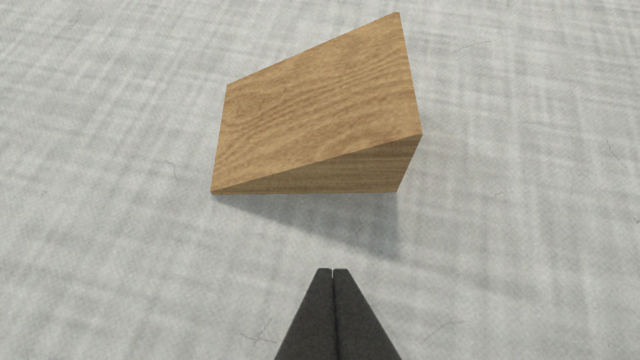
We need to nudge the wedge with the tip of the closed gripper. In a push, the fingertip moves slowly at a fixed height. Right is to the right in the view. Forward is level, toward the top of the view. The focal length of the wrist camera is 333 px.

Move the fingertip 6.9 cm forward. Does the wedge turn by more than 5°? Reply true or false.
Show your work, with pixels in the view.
The push goes from [332, 281] to [328, 115].
In the view, it goes mostly up.
The center of mass is at [329, 116]. Projected to the push's height, it's at [329, 128].
The push's line passes through the center of mass.
Pushing up, through the center of mass, slides it with almost no turn.
Answer: false
